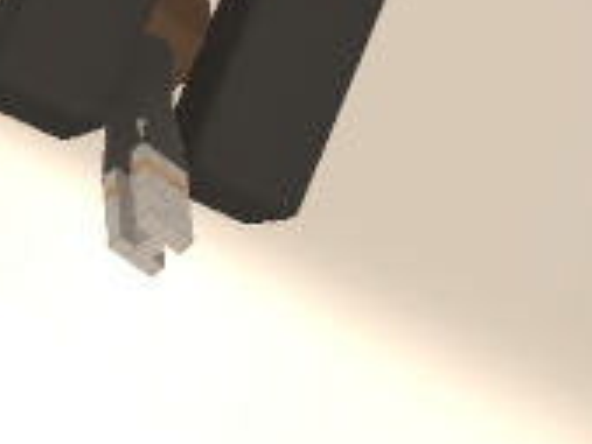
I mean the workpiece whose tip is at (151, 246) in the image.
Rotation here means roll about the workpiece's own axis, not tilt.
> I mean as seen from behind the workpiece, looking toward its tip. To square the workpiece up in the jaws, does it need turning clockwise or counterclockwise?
Clockwise
